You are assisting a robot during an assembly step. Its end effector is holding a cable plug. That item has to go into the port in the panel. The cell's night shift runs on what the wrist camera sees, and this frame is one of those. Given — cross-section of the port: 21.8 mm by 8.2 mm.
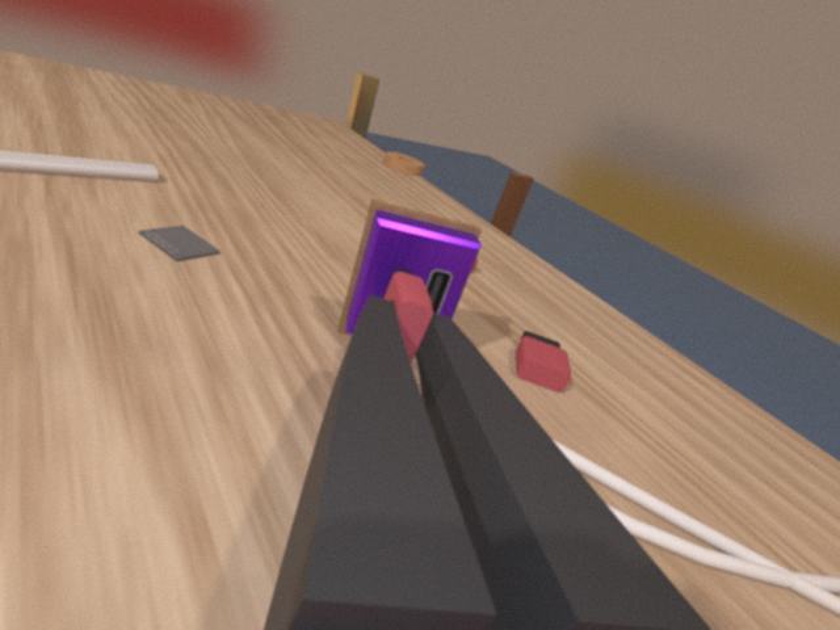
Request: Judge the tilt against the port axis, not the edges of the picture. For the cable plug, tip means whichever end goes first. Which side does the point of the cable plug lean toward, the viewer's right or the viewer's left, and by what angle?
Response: The viewer's left, 1.6°
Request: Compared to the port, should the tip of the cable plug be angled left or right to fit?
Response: Right.
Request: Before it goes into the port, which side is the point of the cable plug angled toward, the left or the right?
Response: It's angled toward the left.
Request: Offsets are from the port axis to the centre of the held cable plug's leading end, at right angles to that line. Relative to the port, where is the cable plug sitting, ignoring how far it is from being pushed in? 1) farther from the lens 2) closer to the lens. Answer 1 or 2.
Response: 2
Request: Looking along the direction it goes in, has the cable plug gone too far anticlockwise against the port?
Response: No
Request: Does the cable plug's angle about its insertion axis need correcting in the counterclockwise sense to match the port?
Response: Yes.
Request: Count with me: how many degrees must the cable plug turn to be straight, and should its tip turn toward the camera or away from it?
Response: 3.1 degrees, toward the camera.
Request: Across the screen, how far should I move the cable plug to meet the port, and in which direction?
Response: 15.2 mm to the right
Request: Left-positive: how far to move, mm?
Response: -15.2 mm
